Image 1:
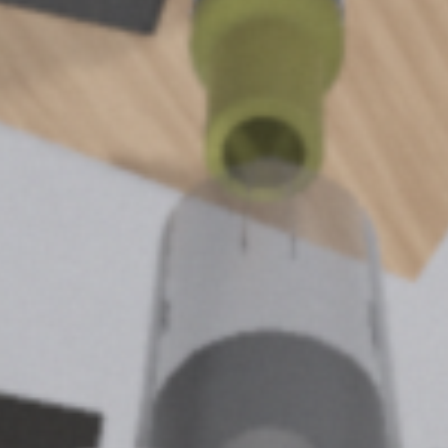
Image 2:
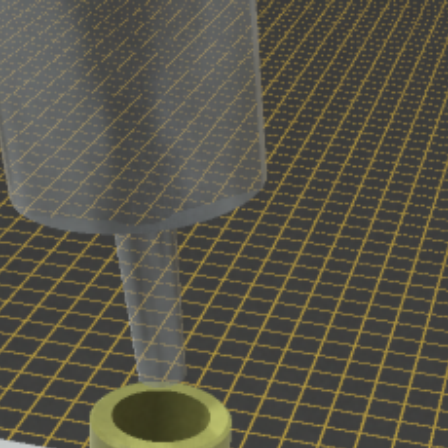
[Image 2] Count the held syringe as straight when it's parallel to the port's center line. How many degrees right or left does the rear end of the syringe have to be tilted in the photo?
7° right.
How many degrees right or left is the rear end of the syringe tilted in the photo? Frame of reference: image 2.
7° left.
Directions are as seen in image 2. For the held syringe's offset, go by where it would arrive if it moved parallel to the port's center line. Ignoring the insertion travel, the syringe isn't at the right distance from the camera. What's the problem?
It's too far from the camera.
